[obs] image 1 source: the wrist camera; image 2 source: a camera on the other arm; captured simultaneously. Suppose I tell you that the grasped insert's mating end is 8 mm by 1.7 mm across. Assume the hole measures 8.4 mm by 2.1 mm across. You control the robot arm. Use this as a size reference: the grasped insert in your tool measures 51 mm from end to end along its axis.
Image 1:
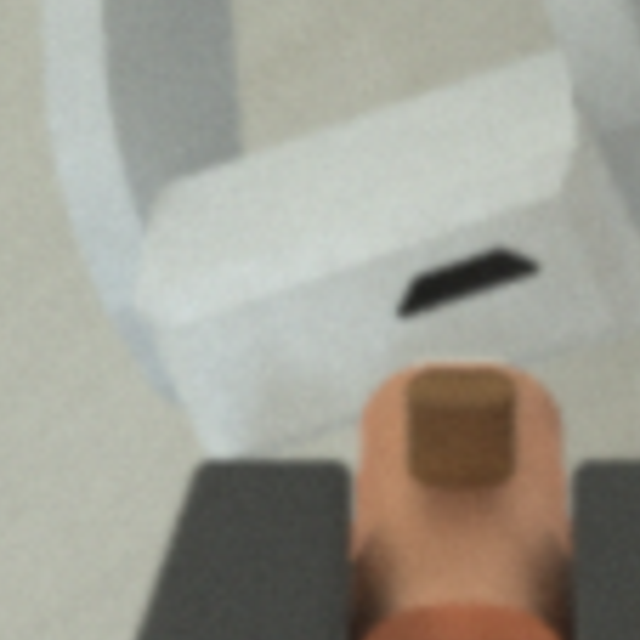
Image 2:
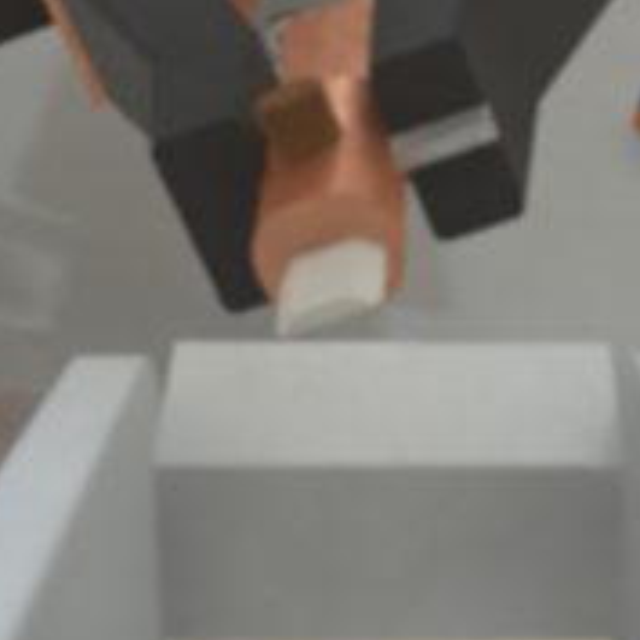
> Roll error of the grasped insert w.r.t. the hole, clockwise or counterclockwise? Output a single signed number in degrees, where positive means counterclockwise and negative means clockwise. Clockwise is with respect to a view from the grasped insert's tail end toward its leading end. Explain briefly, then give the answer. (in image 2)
Across its leading end, its midline runs from x=279, y=329 to x=369, y=298
Matched to the hole, that would run from x=276, y=313 to x=373, y=314
So it's rolled about 21° clockwise
Answer: -21
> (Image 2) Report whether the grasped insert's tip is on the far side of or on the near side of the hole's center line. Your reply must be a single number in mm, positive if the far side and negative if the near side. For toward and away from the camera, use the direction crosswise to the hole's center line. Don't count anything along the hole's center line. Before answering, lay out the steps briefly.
Image 2: leading end at x=324, y=314, hole at x=316, y=395
Image 1: leading end at x=461, y=368, hole at x=464, y=279
Let g be the gap along the axis, d the offset away from image 2's camera, and s the offset to the right in image 2
s ≈ 0.1 mm
In image 2 it looks 5.5 mm out along the axis: 0.51 g - 0.86 d = 5.5
In image 1 it looks 4.8 mm out along the axis: 0.46 g + 0.8 d + 0.39 s = 4.8
Solving: g = 10.6 mm, d = -0.1 mm
Answer: -0.1
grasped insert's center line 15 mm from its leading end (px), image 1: x=461, y=519
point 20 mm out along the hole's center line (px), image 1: x=464, y=462
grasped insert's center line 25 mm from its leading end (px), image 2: x=337, y=156
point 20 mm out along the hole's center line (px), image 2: x=328, y=251
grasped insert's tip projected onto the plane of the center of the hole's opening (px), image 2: x=318, y=393
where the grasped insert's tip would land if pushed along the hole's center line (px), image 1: x=461, y=277
